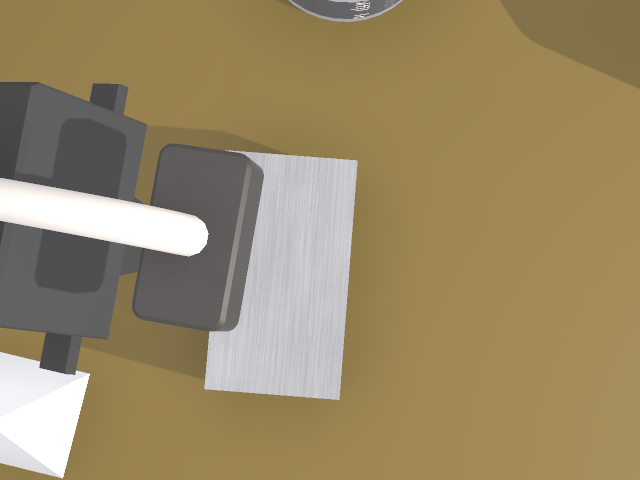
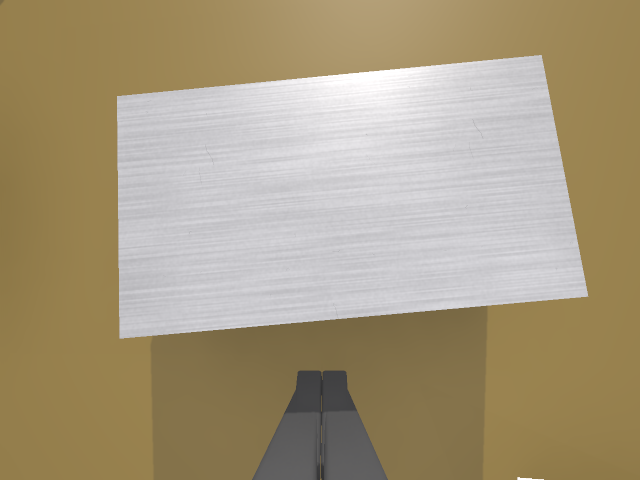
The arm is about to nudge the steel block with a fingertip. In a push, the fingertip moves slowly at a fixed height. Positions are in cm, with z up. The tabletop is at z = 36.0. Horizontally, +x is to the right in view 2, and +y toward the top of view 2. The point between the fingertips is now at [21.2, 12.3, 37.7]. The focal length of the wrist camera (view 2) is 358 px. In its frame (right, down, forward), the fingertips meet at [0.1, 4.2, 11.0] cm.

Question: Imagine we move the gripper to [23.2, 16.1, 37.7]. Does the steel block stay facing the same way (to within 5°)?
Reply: No.
